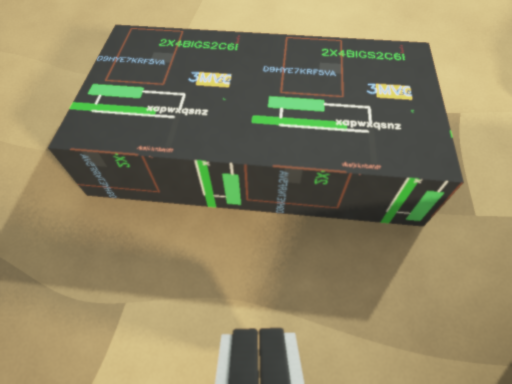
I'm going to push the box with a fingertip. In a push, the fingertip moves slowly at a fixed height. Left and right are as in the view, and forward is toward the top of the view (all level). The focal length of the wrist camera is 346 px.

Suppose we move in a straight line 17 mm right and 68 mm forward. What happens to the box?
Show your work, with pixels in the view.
The push goes from (258, 355) to (307, 138).
In the view, it goes mostly up.
The center of mass is at (259, 118).
The push's line passes right of the center of mass.
Pushing up, right of the center of mass, turns it counterclockwise.
Answer: It slides, and turns counterclockwise by about 20° (seen from above).

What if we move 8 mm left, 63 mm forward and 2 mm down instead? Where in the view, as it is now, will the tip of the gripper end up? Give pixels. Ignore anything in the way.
(233, 152)

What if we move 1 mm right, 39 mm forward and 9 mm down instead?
(260, 225)
